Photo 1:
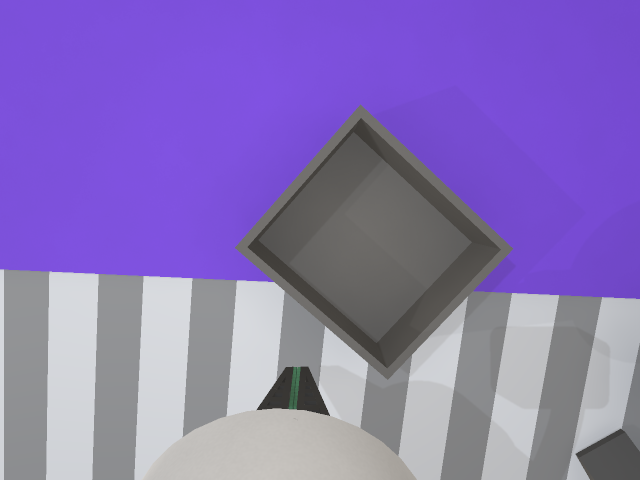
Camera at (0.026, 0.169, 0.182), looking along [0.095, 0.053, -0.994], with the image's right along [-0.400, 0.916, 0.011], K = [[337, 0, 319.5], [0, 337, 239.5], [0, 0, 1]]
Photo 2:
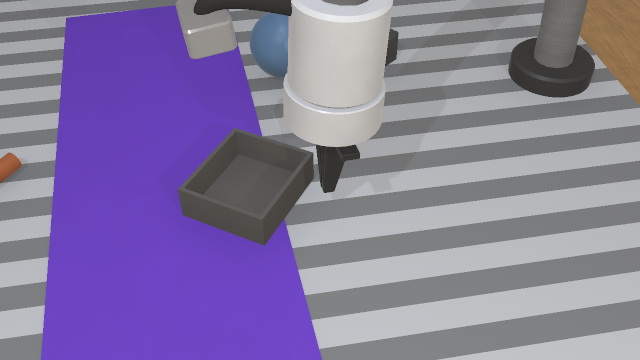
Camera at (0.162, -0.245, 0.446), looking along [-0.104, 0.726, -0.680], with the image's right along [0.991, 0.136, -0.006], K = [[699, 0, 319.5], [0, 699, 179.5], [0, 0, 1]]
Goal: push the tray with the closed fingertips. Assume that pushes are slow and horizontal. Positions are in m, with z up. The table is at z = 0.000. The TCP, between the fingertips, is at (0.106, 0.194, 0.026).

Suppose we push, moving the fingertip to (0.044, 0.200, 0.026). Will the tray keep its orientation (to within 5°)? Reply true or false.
true
